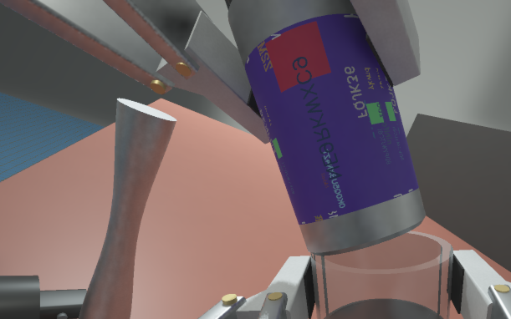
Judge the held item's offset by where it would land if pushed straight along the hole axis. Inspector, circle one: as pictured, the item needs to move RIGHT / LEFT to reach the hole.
Right
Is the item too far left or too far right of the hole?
left
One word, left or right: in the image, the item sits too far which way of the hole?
left
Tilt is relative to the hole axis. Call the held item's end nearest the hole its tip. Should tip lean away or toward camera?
away
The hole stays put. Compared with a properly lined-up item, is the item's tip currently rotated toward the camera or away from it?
The tip is rotated 5° toward the camera.
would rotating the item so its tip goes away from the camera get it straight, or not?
yes
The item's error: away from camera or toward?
Toward the camera.
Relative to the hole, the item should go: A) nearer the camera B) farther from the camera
B
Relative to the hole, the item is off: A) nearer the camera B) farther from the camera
A
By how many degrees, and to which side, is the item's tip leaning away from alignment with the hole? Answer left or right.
15 degrees, right
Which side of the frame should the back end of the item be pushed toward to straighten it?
Right
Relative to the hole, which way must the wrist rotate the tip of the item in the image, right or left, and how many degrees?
Left, 15 degrees
